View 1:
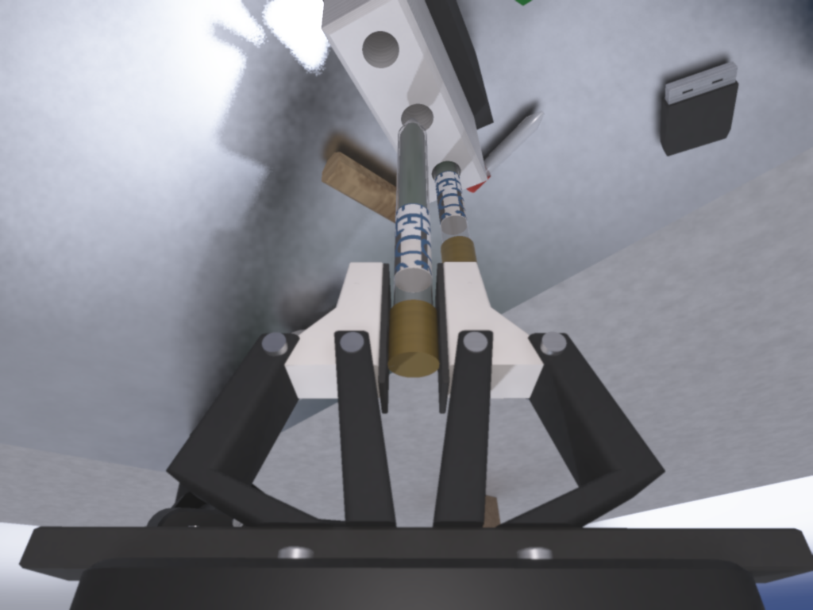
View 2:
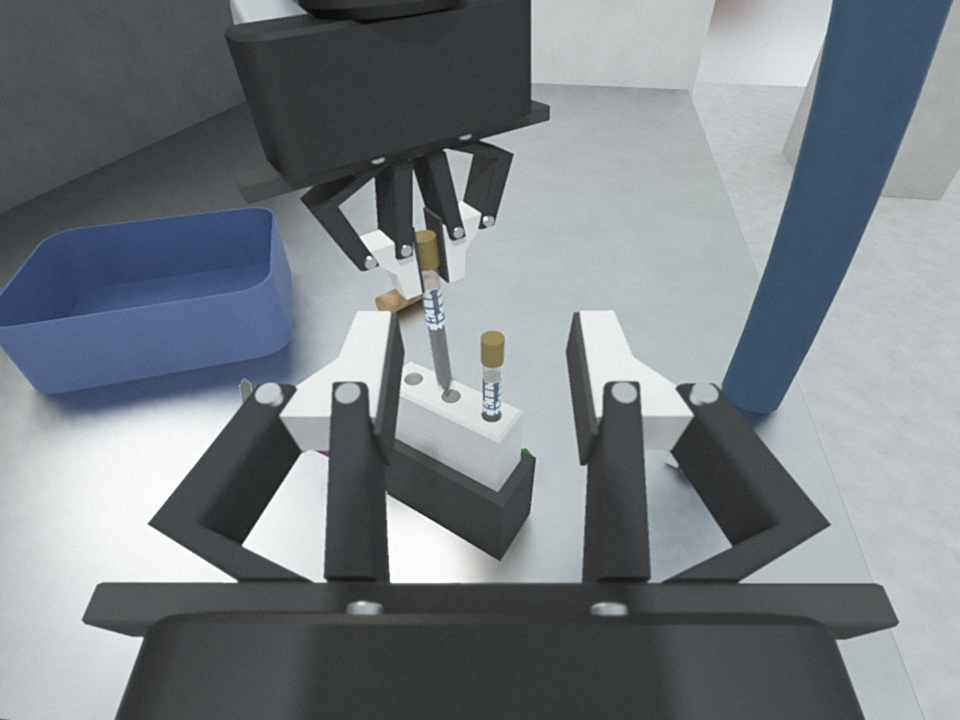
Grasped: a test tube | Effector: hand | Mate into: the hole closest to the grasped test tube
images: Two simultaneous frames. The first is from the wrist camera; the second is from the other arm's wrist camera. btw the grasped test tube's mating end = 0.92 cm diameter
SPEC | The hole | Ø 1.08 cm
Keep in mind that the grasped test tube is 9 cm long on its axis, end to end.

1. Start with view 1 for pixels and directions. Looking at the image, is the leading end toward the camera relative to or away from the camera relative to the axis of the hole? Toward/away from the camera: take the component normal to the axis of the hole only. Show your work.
View 1: leading end at (412, 120), hole at (417, 118)
View 2: leading end at (446, 391), hole at (451, 396)
Let g be the gap along the axis, d the offset away from view 1's camera, and s the offset to the right in view 1
s ≈ -1.7 mm
In view 1 it looks 0.4 mm out along the axis: 0.56 g + 0.83 d + 0.01 s = 0.4
In view 2 it looks 2.6 mm out along the axis: 0.71 g - 0.59 d + 0.38 s = 2.6
Solving: g = 3.2 mm, d = -1.7 mm
Final answer: toward
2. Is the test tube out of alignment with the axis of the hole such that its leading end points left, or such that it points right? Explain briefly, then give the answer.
Leading end at (412, 120)
50 mm back along its center line: (412, 230)
If it were straight, that would be at (423, 233)
The difference has a component of 9.8 px left
At about 3.81 px/mm, that's 9.8 / 3.81 = 2.6 mm
Its tail end leans asin(2.6 / 50) = 3° that way, so its leading end points right
Final answer: right
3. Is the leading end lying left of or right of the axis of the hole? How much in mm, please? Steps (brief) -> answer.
Leading end at (412, 120), hole at (417, 118)
Gap along the axis ≈ 3.2 mm
Pushed straight in, it lands at (411, 114)
Its miss has a component of 5.2 px left
Scale that way ≈ 3.05 px/mm
Offset = 5.2 / 3.05 = 1.7 mm
Final answer: 1.7 mm left
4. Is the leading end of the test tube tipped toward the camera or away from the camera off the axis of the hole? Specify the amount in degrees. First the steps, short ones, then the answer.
If it were straight, the test tube would be seen about 34° from end-on
It's seen about 32° from end-on
Its tail end leans 34 - 32 = 2° toward the camera, so its leading end points away from the camera
Final answer: 2 degrees away
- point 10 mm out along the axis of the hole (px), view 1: (419, 137)
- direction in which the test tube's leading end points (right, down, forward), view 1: [0.00, -0.80, 0.60]
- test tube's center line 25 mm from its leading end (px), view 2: (440, 355)
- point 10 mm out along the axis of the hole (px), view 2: (450, 382)
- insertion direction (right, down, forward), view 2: [0.01, 0.76, 0.65]
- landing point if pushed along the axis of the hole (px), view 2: (446, 395)
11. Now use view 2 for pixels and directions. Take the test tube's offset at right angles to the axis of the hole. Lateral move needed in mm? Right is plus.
2.3 mm
